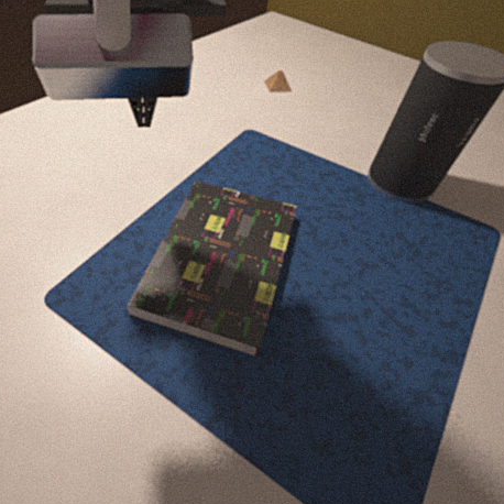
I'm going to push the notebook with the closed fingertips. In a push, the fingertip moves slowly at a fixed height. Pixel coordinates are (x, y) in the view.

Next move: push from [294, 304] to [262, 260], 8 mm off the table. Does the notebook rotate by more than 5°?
Yes
